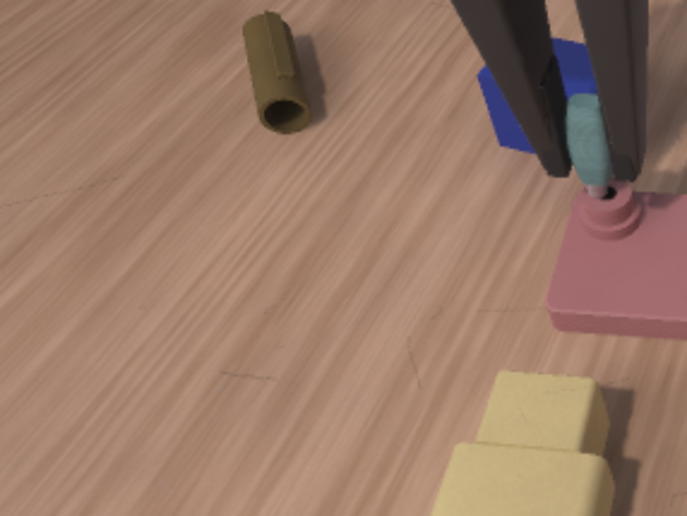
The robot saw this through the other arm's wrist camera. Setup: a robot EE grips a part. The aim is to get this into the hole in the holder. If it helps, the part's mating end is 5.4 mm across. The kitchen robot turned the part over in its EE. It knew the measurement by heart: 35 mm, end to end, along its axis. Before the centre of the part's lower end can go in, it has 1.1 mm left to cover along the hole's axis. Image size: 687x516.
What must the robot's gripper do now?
Tilt the part's upper end 3° left, pivoting on its tip. Move the part 2.6 mm right. Then push it straight in.

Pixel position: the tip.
(597, 192)

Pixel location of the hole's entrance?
(606, 193)

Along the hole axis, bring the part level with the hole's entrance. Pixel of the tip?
(598, 194)

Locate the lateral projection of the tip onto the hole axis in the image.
(606, 190)
